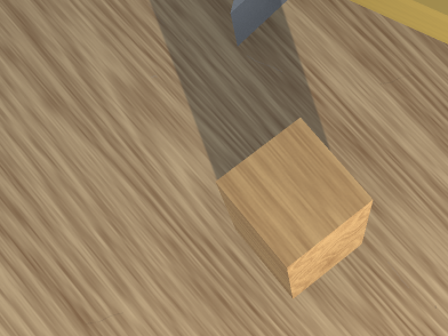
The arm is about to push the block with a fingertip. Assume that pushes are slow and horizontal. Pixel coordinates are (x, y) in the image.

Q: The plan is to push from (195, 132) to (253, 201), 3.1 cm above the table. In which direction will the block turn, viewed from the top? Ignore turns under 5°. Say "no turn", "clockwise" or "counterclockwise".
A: counterclockwise
